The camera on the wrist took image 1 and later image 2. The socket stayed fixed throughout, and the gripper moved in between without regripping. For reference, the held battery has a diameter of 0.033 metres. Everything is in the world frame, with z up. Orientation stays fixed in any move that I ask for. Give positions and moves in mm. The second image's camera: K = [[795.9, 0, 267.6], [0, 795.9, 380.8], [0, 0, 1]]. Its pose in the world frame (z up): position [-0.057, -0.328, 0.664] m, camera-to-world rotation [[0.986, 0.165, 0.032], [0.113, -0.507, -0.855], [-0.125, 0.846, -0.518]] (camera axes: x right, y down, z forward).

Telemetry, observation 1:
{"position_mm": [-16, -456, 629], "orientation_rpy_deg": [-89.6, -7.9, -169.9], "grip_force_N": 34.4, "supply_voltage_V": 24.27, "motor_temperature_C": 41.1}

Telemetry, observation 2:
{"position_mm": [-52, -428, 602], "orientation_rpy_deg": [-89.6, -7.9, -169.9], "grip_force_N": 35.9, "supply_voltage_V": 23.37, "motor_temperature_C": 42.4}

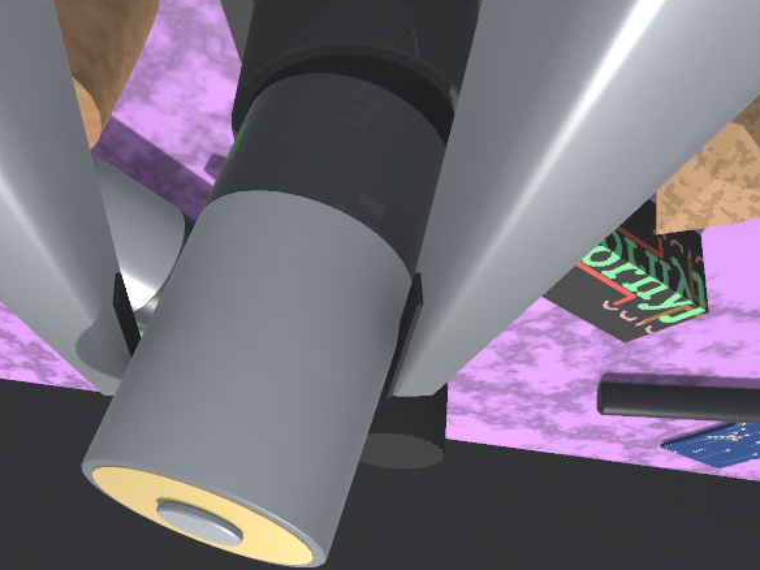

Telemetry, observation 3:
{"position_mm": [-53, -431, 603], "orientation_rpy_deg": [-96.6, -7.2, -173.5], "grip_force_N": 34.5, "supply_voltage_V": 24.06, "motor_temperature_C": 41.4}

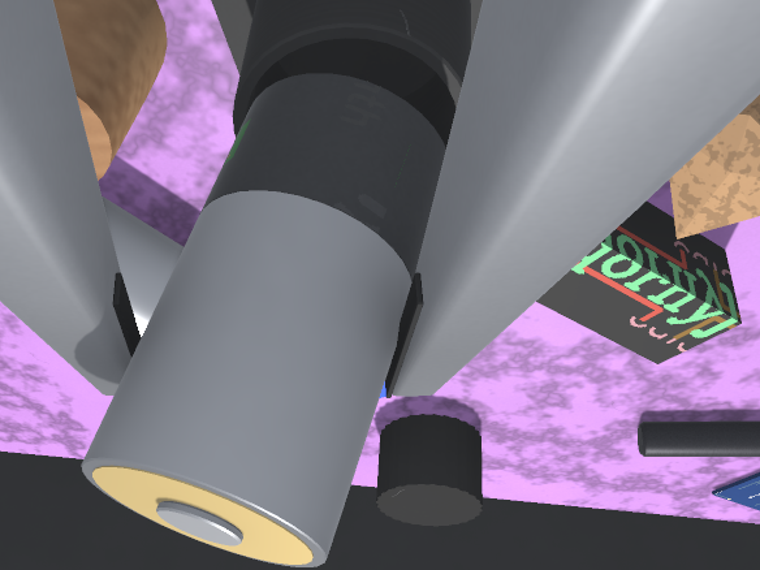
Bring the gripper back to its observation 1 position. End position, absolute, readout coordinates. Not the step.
[-16, -456, 629]
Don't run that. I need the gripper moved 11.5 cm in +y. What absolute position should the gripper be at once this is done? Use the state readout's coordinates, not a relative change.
[-53, -316, 603]
